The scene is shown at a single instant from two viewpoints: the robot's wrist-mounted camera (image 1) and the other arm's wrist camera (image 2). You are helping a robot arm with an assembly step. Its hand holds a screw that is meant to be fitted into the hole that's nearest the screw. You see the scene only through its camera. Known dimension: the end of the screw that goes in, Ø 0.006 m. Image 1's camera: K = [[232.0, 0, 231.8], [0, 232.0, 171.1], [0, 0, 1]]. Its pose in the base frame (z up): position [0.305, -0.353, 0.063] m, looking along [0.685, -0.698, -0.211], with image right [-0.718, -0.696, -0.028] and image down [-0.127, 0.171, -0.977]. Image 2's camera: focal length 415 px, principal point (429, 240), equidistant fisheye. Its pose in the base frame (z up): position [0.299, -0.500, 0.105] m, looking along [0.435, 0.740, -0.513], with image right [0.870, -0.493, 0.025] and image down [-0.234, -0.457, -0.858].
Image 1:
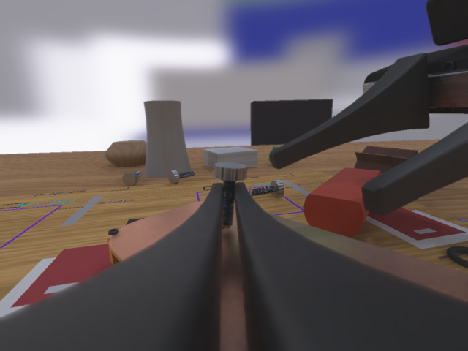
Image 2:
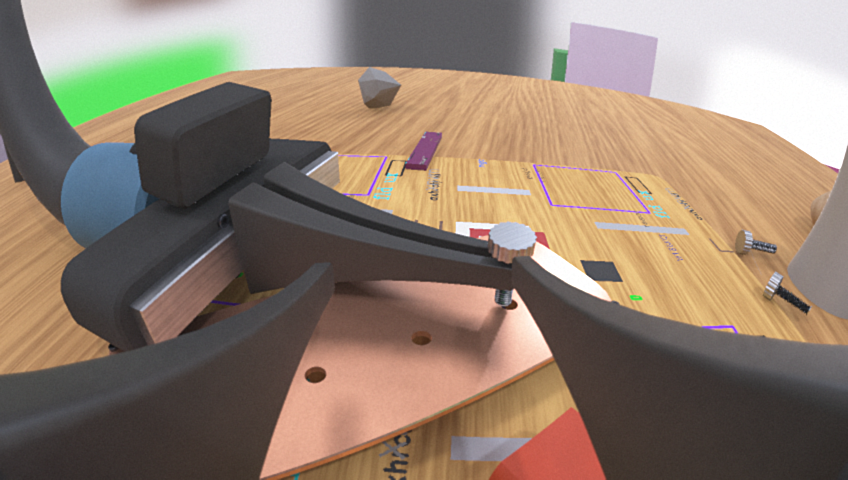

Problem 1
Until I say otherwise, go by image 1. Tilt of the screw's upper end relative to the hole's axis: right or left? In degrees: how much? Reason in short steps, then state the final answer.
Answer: Leading end at (226, 224)
20 mm back along its center line: (229, 181)
If it were straight, that would be at (224, 181)
The difference has a component of 4.7 px right
At about 2.32 px/mm, that's 4.7 / 2.32 = 2.0 mm
Its upper end leans asin(2.0 / 20) = 6° that way, so its leading end points left
So: Right, 6°
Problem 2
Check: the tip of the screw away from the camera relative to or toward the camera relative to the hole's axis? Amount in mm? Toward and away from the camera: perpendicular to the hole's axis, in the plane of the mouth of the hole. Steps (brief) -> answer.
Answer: Image 1: leading end at (226, 224), hole at (223, 226)
Image 2: leading end at (502, 300), hole at (508, 304)
Let g be the gap along the axis, d the offset away from image 1's camera, and s the offset to the right in image 1
s ≈ 1.2 mm
In image 1 it looks 0.9 mm out along the axis: 0.9 g + 0.43 d = 0.9
In image 2 it looks -2.3 mm across the axis (right is positive): 1.0 d + 0.03 s = -2.3
Solving: g = 2.1 mm, d = -2.3 mm
So: Toward, 2.3 mm
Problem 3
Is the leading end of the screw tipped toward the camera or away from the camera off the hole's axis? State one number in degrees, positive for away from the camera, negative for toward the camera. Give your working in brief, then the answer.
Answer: If it were straight, the screw would be seen about 65° from end-on
It's seen about 65° from end-on
Its upper end leans 65 - 65 = 0°
So: 0
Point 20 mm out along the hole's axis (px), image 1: (222, 184)
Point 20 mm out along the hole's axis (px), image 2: (517, 255)
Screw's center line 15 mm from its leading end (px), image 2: (508, 266)
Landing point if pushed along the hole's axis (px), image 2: (501, 305)
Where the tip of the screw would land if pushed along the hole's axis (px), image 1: (226, 228)
